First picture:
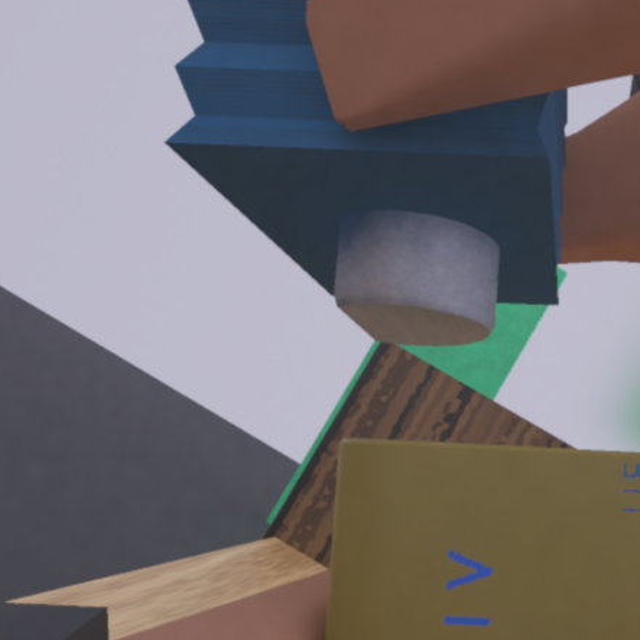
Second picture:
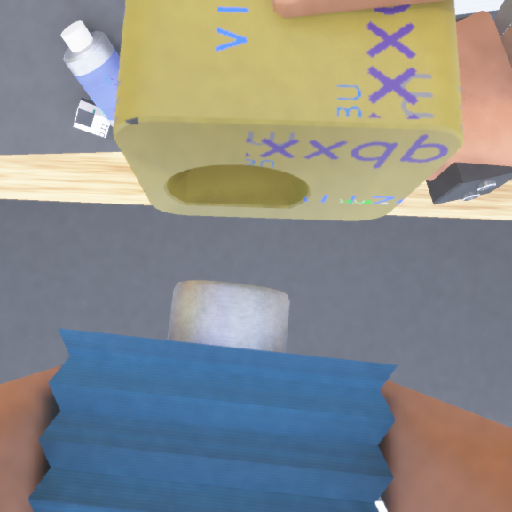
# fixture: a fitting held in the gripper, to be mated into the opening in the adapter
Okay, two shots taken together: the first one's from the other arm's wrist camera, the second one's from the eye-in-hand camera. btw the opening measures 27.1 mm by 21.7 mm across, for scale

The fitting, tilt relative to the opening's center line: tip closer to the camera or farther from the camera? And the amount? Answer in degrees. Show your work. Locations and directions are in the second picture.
If it were straight, the fitting would be seen about 83° from end-on
It's seen about 83° from end-on
Its tail end leans 83 - 83 = 0°
Answer: 0°

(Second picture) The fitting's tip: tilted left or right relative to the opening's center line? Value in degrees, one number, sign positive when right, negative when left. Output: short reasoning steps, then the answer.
Tip at (232, 290)
30 mm back along its center line: (216, 435)
If it were straight, that would be at (226, 435)
The difference has a component of 9.9 px left
At about 4.87 px/mm, that's 9.9 / 4.87 = 2.0 mm
Its tail end leans asin(2.0 / 30) = 4° that way, so its tip points right
Answer: +4

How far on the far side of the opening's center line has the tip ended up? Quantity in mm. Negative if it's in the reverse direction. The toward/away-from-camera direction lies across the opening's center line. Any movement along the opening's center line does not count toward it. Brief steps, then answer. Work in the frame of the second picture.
The second picture: tip at (232, 290), opening at (237, 193)
The first picture: tip at (405, 327), opening at (509, 450)
Let g be the gap along the axis, d the offset away from the second picture's camera, and s the offset to the right in the second picture
s ≈ -0.3 mm
In the second picture it looks 20.9 mm out along the axis: 0.94 g + 0.33 d = 20.9
In the first picture it looks -15.7 mm across the axis (right is positive): -1.0 d - 0.06 s = -15.7
Solving: g = 16.7 mm, d = 15.7 mm
Answer: +15.7

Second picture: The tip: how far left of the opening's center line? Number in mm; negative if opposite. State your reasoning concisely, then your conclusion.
Tip at (232, 290), opening at (237, 193)
Gap along the axis ≈ 16.7 mm
Pushed straight in, it lands at (234, 216)
Its miss has a component of 1.5 px left
Scale that way ≈ 4.79 px/mm
Offset = 1.5 / 4.79 = 0.3 mm
Answer: +0.3

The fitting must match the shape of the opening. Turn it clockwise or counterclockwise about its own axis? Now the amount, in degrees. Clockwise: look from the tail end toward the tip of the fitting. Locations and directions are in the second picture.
2° counterclockwise

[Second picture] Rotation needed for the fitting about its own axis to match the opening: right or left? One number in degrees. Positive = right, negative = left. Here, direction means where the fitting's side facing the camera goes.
-2
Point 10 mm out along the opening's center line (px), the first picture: (513, 379)
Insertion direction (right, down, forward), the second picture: [0.04, -0.98, 0.20]
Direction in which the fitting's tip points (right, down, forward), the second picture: [0.11, -0.97, 0.20]
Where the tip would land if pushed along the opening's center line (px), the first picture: (397, 444)

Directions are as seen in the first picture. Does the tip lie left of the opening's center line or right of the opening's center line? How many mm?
15.6 mm left
